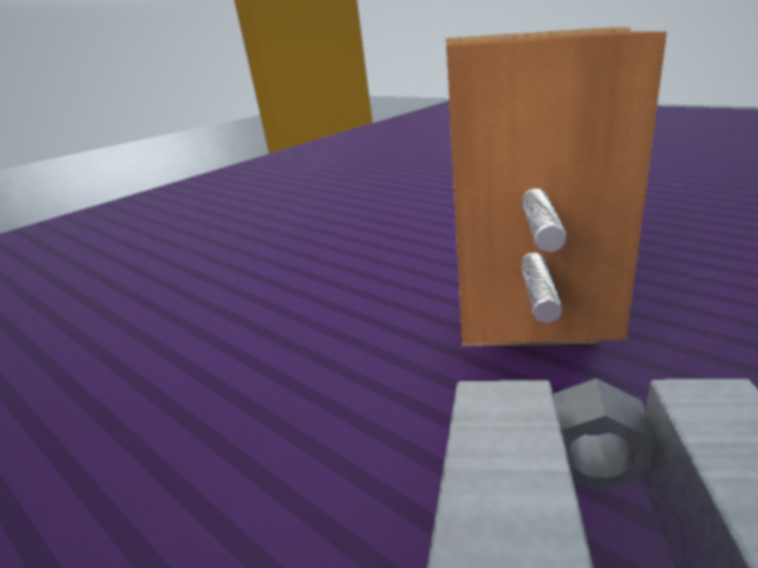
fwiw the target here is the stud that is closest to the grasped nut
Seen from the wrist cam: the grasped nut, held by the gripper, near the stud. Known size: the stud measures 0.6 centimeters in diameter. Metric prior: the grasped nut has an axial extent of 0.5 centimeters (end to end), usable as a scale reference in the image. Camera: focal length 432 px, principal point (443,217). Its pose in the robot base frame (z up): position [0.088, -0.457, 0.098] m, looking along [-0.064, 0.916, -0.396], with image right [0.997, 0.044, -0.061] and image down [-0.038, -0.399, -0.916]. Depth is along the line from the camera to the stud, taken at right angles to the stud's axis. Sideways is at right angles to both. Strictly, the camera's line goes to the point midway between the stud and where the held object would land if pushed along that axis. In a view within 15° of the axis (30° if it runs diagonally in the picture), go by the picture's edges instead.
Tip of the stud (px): (550,238)
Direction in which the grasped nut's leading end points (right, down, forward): [0.14, -0.40, 0.90]

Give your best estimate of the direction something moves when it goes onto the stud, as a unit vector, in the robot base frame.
[0.00, 1.00, 0.00]
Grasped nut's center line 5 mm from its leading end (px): (600,454)
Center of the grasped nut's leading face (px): (592,414)
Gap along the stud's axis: 37 mm

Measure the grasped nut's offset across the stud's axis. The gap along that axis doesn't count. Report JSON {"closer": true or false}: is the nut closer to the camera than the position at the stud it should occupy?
{"closer": false}
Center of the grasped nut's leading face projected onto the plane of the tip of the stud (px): (539,255)
